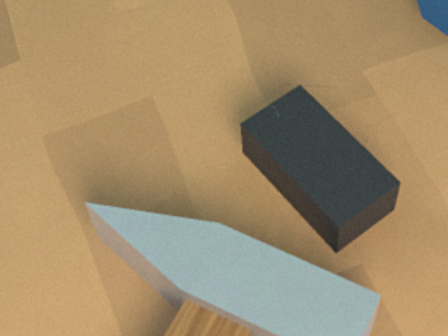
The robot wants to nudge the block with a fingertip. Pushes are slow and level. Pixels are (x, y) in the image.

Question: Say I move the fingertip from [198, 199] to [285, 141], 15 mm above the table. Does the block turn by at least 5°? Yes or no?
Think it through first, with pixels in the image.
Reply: In the image, it goes mostly right.
The center of mass is at [317, 166]. Projected to the push's height, it's at [318, 161].
The push's line passes above the center of mass.
Pushing right, above the center of mass, turns it clockwise.
Answer: Yes
